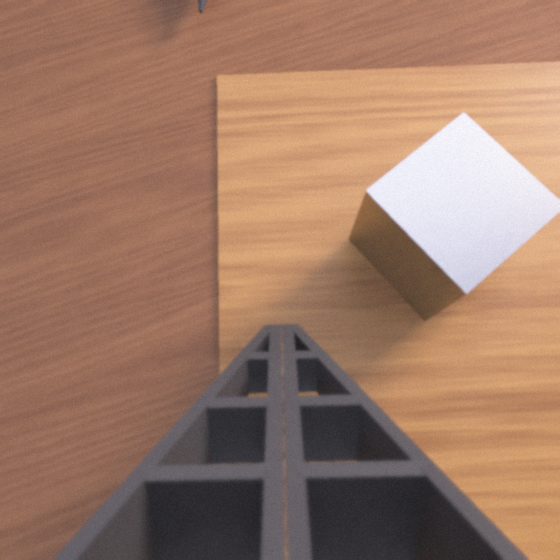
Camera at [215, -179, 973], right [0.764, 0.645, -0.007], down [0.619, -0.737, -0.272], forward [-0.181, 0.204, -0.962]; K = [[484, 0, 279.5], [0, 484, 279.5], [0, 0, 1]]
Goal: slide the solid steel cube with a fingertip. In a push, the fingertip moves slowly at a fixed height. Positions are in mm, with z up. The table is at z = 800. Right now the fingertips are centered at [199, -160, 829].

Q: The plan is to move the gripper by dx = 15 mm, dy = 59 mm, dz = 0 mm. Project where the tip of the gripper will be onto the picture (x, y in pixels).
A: [438, 223]

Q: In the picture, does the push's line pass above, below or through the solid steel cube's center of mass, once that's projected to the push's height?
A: Through it

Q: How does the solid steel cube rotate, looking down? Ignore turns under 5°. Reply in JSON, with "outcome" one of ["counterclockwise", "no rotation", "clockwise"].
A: {"outcome": "no rotation"}

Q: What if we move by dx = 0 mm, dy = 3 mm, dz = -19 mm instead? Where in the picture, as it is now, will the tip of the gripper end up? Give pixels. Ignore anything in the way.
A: [288, 334]

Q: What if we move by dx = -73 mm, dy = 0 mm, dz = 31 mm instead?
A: [69, 136]

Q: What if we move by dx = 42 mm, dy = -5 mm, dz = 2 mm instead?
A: [385, 440]
